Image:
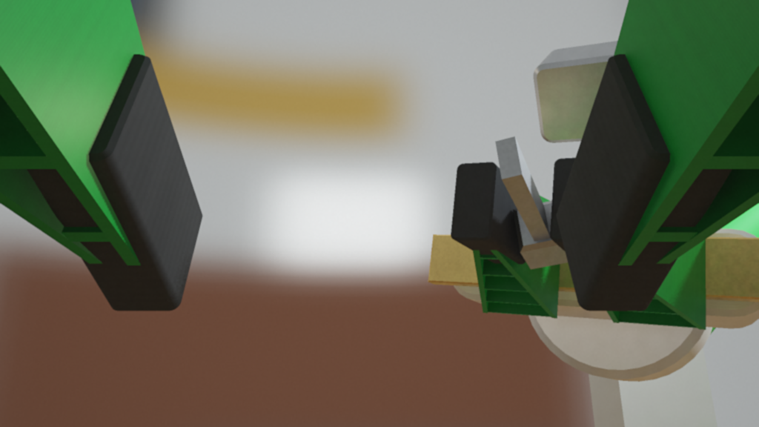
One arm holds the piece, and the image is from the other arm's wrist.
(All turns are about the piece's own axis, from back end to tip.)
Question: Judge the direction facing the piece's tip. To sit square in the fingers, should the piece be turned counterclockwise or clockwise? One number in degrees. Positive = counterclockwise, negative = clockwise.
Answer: -15

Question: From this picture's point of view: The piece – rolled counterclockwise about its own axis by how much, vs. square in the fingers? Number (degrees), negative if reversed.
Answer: 15

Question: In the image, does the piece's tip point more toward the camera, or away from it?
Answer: Toward

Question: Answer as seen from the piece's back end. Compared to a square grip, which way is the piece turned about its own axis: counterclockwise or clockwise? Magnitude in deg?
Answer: 15 deg clockwise

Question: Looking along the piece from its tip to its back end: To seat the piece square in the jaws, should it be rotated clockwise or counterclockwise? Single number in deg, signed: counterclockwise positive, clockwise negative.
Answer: -15
